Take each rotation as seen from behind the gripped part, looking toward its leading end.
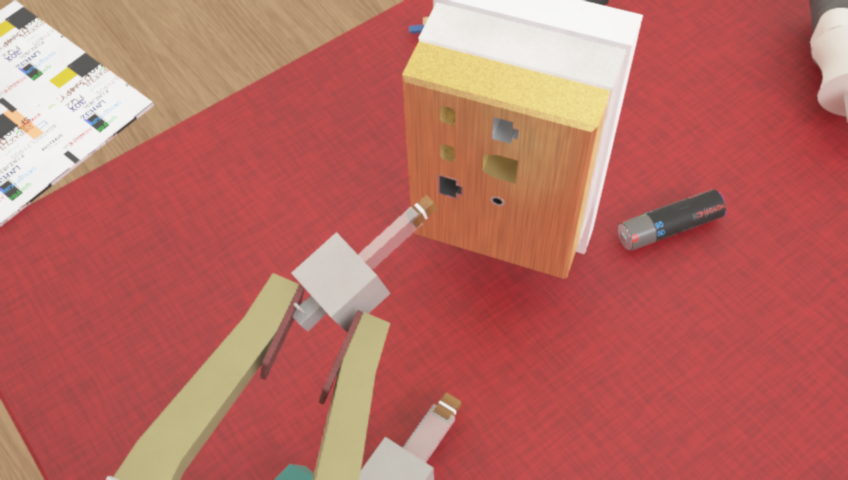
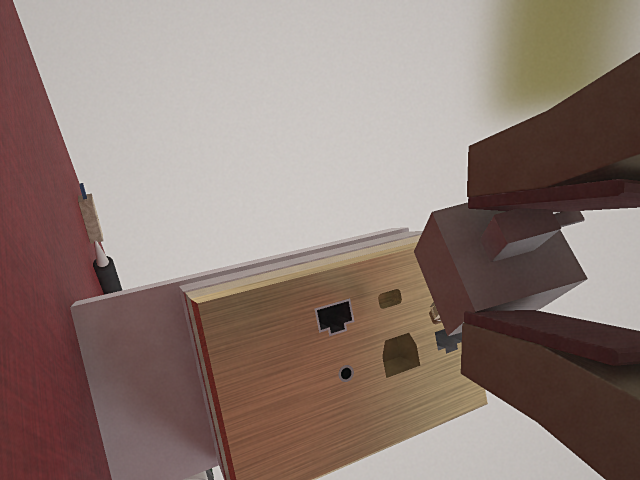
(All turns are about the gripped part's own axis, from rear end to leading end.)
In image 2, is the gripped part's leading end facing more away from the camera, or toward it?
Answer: away
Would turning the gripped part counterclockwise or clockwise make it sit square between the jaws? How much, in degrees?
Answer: clockwise, 18°
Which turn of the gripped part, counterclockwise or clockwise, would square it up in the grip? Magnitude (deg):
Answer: clockwise, 18°
